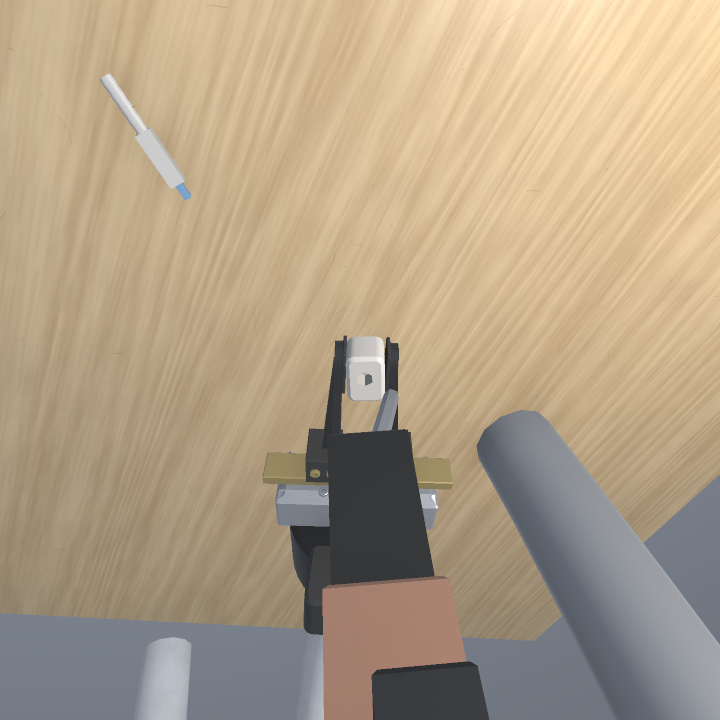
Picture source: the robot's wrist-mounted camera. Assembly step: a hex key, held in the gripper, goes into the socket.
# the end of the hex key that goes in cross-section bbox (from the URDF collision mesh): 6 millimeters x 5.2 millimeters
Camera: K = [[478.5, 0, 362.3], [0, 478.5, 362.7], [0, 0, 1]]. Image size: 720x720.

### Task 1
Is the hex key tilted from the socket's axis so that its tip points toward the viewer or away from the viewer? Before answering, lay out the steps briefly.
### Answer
If it were straight, the hex key would be seen about 39° from end-on
It's seen about 24° from end-on
Its tail end leans 39 - 24 = 15° toward the viewer, so its tip points away from the viewer
Answer: Away
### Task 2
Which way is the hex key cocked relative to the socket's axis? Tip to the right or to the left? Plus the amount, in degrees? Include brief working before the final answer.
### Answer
Tip at [391, 395]
20 mm back along its center line: [385, 417]
If it were straight, that would be at [393, 431]
The difference has a component of 8.2 px to the left
At about 2.88 px/mm, that's 8.2 / 2.88 = 2.8 mm
Its tail end leans asin(2.8 / 20) = 8° that way, so its tip points to the right
Answer: Right, 8 deg
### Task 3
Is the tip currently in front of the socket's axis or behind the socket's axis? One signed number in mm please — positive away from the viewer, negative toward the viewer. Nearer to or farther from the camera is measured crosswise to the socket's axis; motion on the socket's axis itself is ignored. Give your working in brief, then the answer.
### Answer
Tip at [391, 395], socket at [364, 379]
Gap along the axis ≈ 5.5 mm
Pushed straight in, it lands at [390, 386]
Its miss has a component of 8.3 px away from the viewer
Scale that way ≈ 2.04 px/mm
Offset = 8.3 / 2.04 = 4.1 mm
Answer: 4.1
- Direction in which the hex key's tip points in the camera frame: [0.16, -0.32, 0.93]
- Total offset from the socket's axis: 10.9 mm
